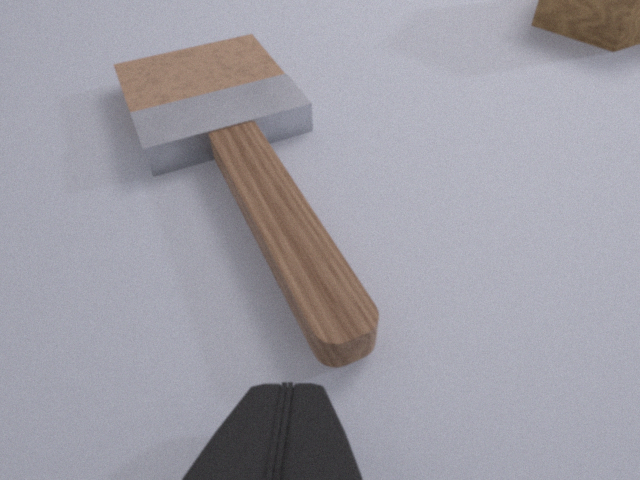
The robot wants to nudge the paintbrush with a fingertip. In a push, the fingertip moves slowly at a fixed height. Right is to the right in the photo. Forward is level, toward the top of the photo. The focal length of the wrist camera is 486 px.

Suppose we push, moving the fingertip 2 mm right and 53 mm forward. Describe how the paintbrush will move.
It slides, and turns counterclockwise by about 10° (seen from above).

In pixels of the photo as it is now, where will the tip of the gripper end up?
(300, 228)

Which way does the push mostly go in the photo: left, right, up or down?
up

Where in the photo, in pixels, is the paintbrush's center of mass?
(228, 130)
